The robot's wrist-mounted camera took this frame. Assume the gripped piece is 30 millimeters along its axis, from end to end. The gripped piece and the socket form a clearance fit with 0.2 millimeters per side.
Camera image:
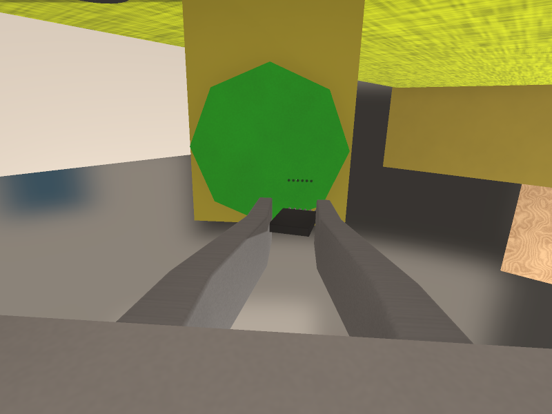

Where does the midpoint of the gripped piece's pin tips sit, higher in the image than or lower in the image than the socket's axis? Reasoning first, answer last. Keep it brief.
Tip at (302, 209), socket at (300, 180)
Gap along the axis ≈ 32.3 mm
Pushed straight in, it lands at (301, 192)
Its miss has a component of 12.1 px down in the image
Scale that way ≈ 1.71 px/mm
Offset = 12.1 / 1.71 = 7.1 mm
Answer: lower
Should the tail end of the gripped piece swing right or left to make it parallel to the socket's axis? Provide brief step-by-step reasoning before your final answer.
Tip at (302, 209)
20 mm back along its center line: (293, 222)
If it were straight, that would be at (303, 223)
The difference has a component of 9.6 px left
At about 2.39 px/mm, that's 9.6 / 2.39 = 4.0 mm
Its tail end leans asin(4.0 / 20) = 12° that way, so its tip points right
Answer: right
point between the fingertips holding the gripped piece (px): (293, 221)
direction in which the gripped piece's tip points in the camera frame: [0.26, -0.27, 0.93]
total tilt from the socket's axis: 12 deg
